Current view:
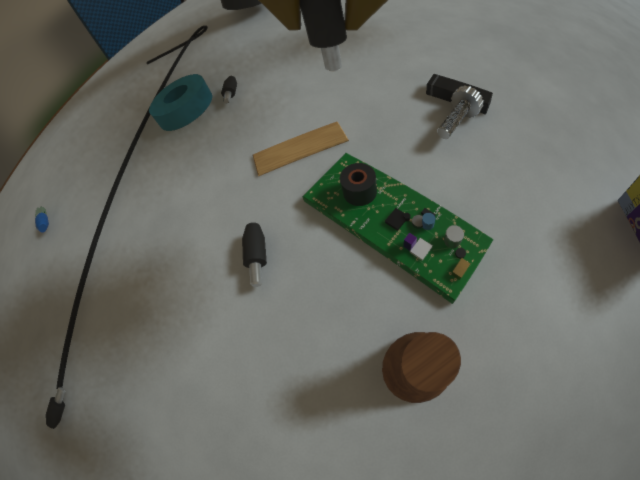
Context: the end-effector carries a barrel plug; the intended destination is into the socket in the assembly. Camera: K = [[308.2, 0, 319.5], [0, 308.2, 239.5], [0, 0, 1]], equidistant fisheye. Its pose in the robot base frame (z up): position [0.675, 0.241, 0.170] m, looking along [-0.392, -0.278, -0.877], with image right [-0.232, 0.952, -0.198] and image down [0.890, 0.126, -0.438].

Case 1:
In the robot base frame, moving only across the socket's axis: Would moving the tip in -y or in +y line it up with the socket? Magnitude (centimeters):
+y, 0.14 cm

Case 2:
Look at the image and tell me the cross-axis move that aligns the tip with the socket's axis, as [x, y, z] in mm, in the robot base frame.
[0.3, 1.4, 0.0]

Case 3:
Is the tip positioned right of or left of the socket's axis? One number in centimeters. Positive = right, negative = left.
-0.13

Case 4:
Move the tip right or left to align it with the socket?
right

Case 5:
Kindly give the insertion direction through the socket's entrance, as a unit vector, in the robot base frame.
[0.00, 0.00, -1.00]

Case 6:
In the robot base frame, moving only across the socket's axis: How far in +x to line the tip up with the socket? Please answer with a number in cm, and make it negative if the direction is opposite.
0.03

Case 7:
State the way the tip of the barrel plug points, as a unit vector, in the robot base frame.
[0.01, -0.01, -1.00]

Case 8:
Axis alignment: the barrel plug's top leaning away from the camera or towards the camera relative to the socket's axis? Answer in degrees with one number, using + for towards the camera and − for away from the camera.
0
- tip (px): (333, 68)
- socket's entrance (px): (357, 176)
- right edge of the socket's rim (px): (364, 175)
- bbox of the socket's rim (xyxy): [351, 171, 364, 182]
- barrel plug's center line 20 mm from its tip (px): (322, 13)
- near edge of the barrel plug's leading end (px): (334, 71)
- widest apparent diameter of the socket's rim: 13 px
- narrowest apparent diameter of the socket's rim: 10 px
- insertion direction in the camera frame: [0.20, 0.44, 0.88]
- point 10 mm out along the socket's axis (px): (355, 162)
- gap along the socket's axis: 5.76 cm
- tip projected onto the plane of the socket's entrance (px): (354, 176)
